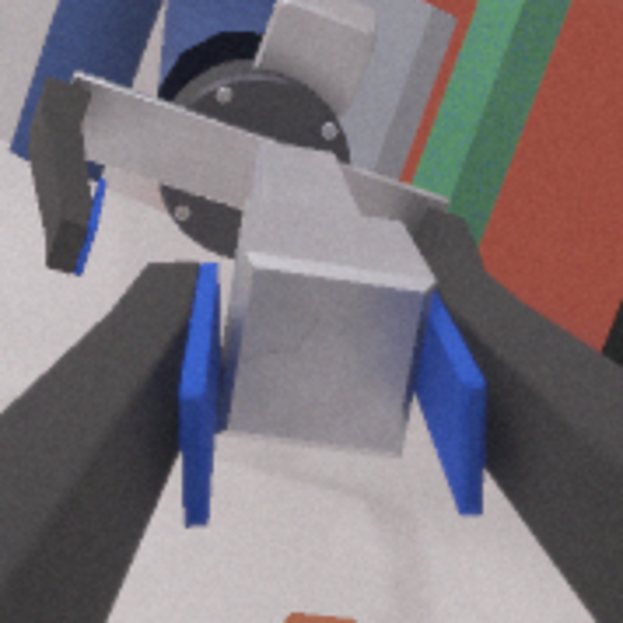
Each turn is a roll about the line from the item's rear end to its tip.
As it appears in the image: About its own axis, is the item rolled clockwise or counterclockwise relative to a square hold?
clockwise

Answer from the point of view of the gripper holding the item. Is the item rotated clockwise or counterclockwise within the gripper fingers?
clockwise

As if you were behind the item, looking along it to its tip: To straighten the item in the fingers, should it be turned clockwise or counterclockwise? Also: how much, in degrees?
counterclockwise, 10°

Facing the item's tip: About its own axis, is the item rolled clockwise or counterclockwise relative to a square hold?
counterclockwise
